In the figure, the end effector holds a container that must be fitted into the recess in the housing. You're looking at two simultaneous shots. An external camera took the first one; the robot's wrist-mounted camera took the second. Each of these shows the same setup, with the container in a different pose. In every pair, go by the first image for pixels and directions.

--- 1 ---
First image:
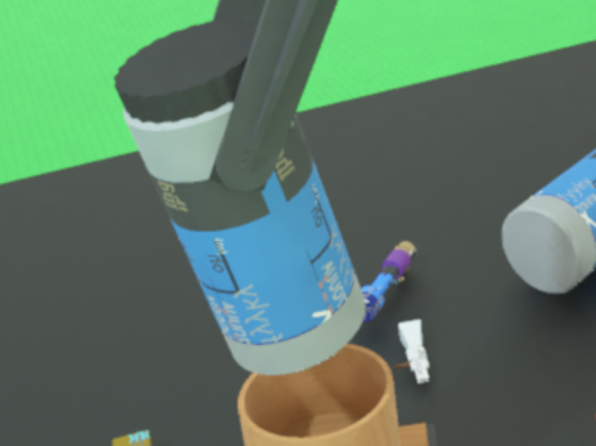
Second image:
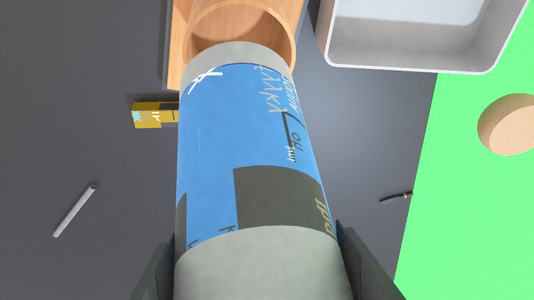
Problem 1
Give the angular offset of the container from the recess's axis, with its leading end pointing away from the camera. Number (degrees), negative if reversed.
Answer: +4
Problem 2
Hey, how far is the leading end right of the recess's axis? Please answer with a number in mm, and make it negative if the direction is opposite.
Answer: -3.1
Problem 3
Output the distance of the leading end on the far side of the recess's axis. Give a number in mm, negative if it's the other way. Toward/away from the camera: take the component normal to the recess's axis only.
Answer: +2.3
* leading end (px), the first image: [299, 326]
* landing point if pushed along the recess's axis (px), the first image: [308, 387]

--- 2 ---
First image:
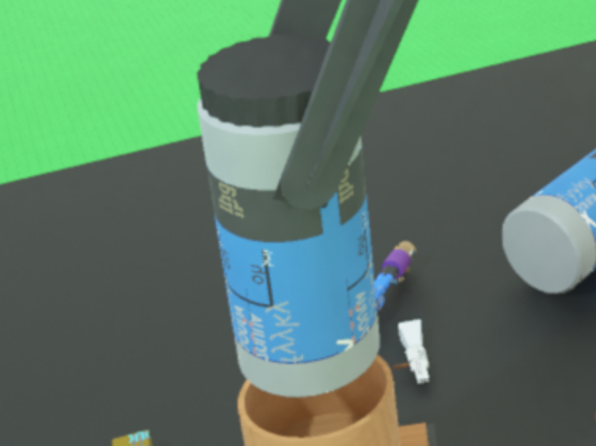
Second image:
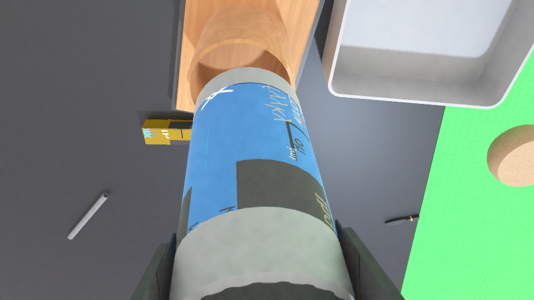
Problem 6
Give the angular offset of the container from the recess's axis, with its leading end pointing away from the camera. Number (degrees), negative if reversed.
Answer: +4
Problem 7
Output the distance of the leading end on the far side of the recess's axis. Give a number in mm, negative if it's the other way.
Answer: -5.4
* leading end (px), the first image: [310, 351]
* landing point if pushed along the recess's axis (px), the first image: [316, 396]

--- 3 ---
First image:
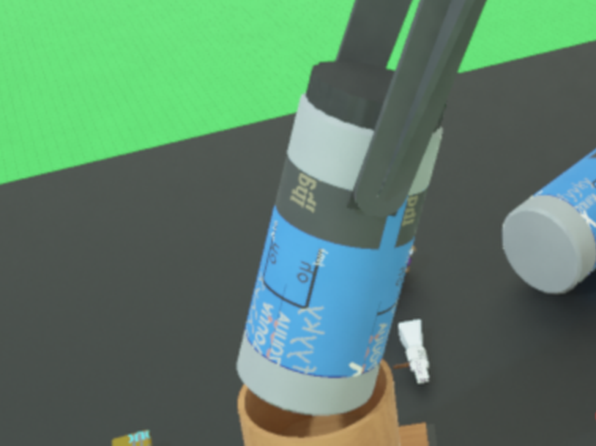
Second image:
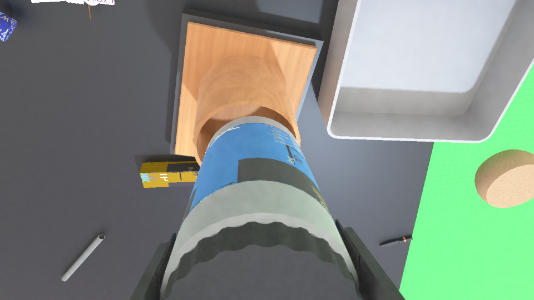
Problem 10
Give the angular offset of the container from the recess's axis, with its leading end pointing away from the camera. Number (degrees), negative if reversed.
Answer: -4
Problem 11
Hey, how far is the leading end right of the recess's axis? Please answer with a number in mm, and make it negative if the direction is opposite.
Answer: -4.1
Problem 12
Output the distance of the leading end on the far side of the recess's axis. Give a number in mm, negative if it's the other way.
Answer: -4.2
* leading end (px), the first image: [305, 378]
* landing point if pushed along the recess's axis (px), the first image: [308, 396]

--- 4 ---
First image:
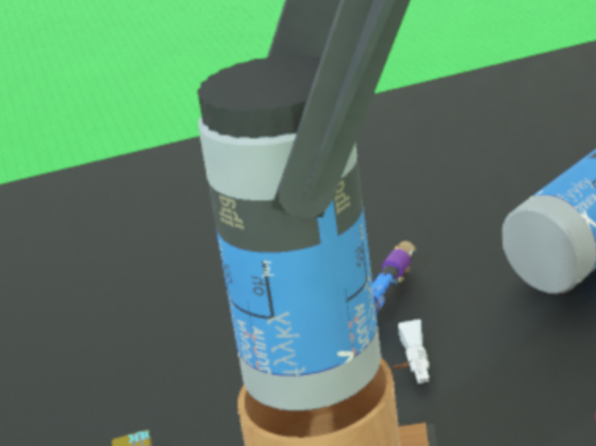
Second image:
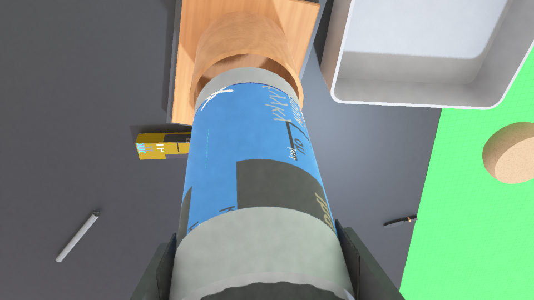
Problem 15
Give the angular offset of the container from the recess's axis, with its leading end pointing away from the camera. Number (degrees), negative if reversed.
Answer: 0
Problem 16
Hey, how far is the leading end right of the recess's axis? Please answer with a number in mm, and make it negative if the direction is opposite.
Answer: 0.0
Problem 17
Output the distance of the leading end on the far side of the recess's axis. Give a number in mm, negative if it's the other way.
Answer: 0.0
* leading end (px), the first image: [312, 368]
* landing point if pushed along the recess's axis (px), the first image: [316, 389]

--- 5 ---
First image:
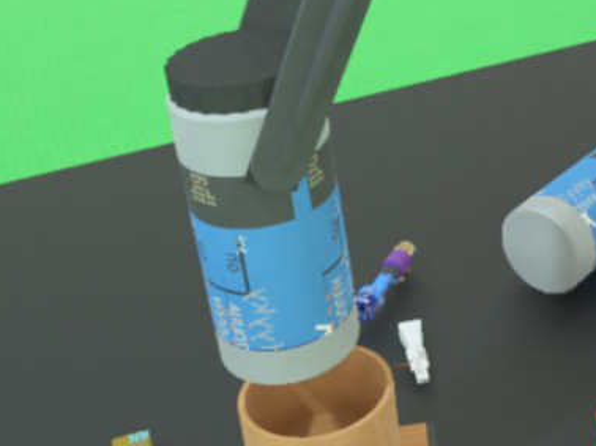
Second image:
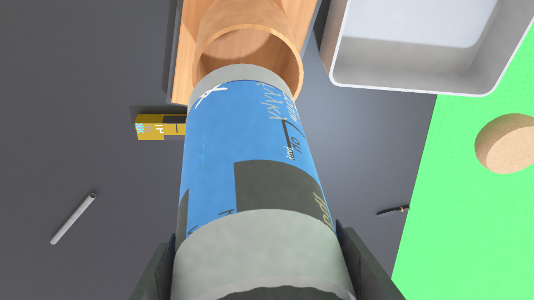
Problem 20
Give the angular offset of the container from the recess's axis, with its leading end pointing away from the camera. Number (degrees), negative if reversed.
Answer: +2
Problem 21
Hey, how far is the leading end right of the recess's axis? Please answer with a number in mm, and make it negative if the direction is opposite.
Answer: -7.8
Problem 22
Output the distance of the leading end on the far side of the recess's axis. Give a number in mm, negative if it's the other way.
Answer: +4.2
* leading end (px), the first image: [291, 341]
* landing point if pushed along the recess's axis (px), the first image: [298, 387]
